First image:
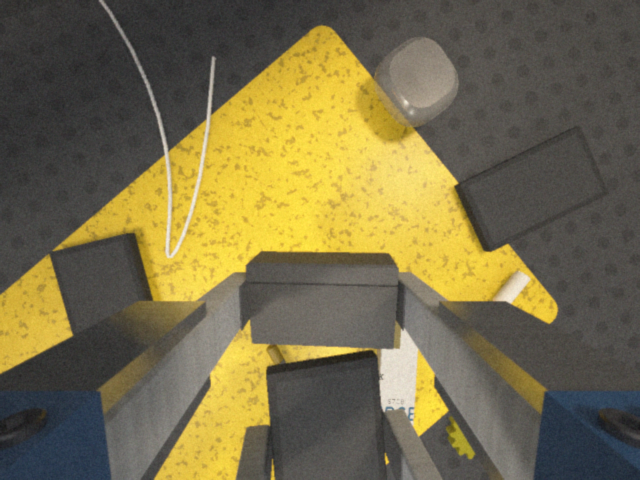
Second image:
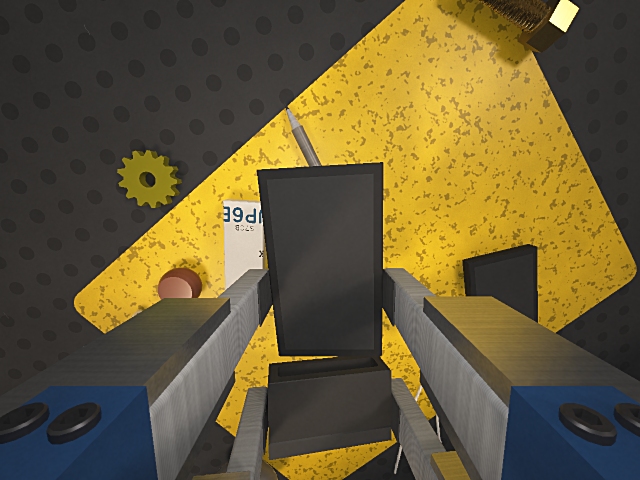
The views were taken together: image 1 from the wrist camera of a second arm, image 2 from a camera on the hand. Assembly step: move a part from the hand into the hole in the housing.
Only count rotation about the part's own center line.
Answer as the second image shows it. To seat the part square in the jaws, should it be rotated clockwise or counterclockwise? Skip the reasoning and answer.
counterclockwise
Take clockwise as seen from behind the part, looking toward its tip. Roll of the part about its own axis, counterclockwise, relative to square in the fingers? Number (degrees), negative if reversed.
-3
